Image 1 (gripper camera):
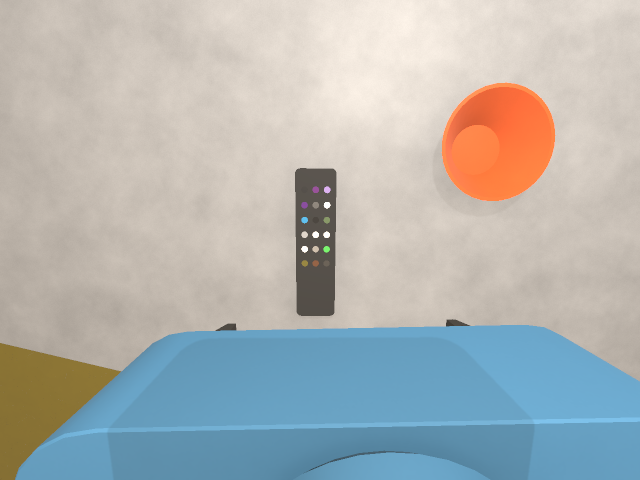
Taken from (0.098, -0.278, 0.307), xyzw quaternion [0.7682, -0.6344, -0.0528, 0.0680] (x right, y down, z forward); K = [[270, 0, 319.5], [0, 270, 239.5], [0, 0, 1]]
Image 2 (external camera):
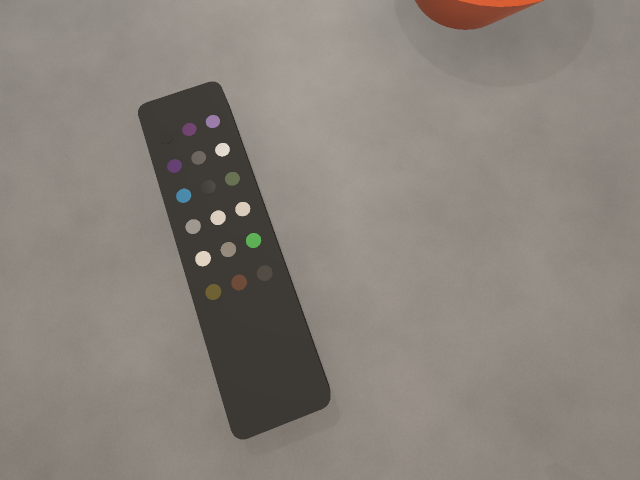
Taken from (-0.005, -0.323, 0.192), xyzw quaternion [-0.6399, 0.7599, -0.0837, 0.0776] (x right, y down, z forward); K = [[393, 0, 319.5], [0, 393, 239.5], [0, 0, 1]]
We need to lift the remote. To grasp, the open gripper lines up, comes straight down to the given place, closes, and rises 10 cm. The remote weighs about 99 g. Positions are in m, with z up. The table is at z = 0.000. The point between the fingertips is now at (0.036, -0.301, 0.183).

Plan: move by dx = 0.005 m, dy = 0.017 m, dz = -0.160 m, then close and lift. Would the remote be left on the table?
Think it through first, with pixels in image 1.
Open fingertips: (266, 248) and (363, 246)
Their height above the table: 0.023 m
Way in: clear.
Between the pads: nothing. They close 0.005 m short of it.
Answer: Yes.

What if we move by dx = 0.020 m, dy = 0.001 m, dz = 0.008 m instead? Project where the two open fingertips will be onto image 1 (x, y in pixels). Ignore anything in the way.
(234, 296) and (463, 292)

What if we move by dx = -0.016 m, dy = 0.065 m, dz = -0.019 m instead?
(127, 317) and (311, 314)

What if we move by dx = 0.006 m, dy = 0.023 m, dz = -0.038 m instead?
(218, 284) and (384, 281)

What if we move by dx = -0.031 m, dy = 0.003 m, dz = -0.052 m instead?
(248, 331) and (395, 328)

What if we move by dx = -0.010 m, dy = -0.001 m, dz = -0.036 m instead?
(253, 315) and (417, 312)

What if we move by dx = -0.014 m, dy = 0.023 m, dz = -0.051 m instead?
(223, 305) and (374, 302)

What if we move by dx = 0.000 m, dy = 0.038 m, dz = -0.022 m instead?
(182, 298) and (364, 294)

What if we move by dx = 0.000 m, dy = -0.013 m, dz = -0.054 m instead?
(278, 293) and (427, 290)
